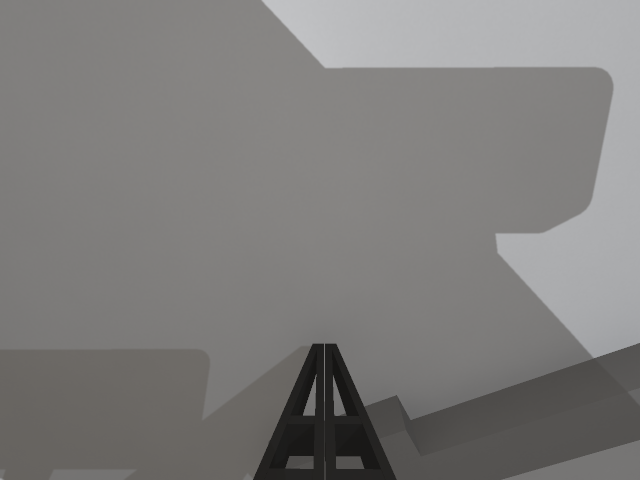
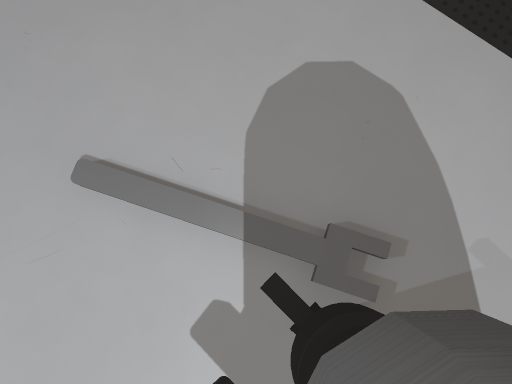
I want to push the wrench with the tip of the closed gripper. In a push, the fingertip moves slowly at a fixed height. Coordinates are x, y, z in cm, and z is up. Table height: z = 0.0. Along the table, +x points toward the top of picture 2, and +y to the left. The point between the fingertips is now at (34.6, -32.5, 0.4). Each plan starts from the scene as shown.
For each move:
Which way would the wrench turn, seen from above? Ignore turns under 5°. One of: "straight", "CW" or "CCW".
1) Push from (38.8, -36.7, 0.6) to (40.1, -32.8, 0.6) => straight
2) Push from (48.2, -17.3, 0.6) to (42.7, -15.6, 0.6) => CCW
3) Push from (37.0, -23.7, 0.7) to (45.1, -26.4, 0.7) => CW
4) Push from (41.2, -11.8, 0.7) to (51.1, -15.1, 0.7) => CW
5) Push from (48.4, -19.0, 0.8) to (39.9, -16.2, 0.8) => CCW
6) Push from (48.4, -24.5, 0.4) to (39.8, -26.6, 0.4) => CCW
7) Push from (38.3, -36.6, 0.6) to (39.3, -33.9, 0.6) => straight
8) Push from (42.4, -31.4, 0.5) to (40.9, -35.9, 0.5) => straight
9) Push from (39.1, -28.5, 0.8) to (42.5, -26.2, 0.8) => straight
